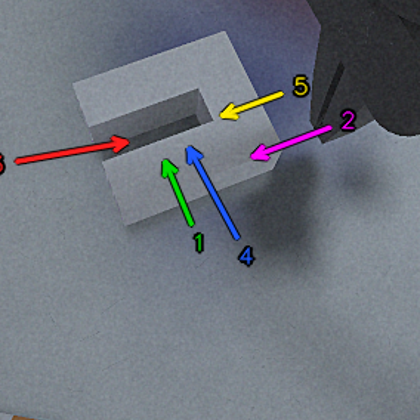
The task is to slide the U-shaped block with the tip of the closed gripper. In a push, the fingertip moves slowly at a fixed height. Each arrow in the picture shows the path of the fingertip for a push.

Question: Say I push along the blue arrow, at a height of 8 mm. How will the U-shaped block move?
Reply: It slides along with almost no turn.
